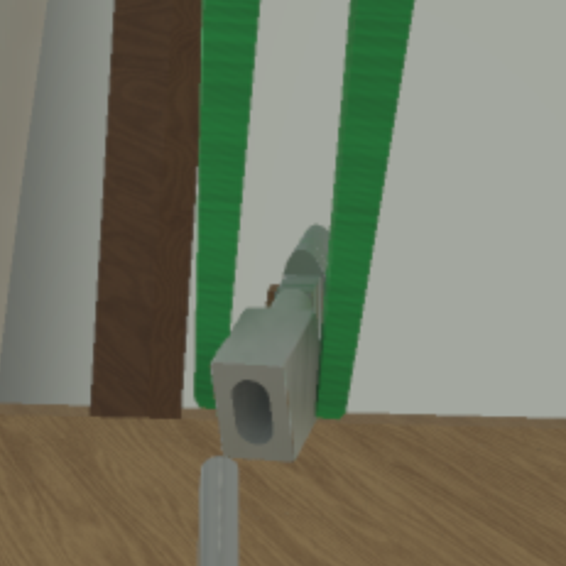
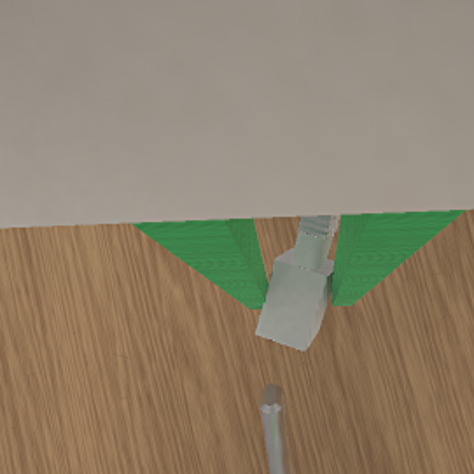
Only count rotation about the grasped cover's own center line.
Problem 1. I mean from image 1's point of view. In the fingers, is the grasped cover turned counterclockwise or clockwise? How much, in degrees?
13° counterclockwise
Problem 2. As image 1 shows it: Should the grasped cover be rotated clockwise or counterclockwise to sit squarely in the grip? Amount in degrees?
13° clockwise
